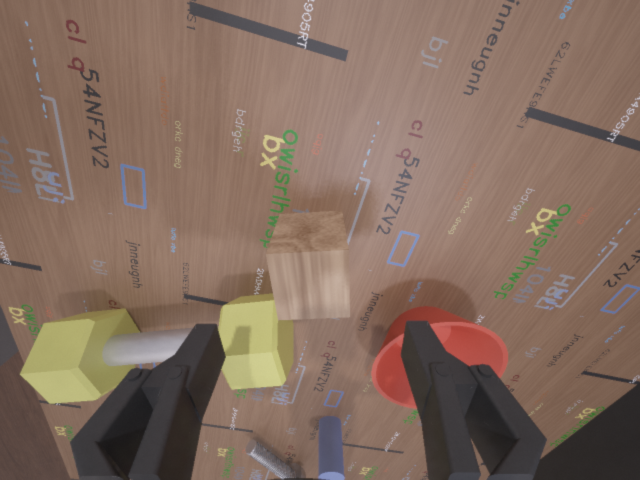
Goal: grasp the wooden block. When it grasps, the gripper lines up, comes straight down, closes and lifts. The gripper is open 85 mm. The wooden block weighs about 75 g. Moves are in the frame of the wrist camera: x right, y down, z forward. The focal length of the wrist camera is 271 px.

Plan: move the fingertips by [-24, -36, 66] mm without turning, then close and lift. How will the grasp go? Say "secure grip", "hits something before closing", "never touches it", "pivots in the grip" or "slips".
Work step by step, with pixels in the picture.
Open fingertips: [220, 256] and [340, 254]
Their height above the table: 18 mm
Way in: a finger hits the wooden block at [345, 271].
Answer: hits something before closing

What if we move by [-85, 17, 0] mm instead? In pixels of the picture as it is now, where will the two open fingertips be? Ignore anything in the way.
[41, 377] and [220, 375]

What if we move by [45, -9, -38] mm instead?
[317, 355] and [578, 352]

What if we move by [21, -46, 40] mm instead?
[278, 242] and [416, 240]

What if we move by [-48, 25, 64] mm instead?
[186, 343] and [306, 341]

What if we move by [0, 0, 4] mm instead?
[224, 338] and [400, 336]

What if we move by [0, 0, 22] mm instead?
[236, 326] and [390, 324]

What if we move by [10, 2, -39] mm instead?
[208, 392] and [471, 389]

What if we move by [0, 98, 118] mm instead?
[268, 400] and [362, 399]
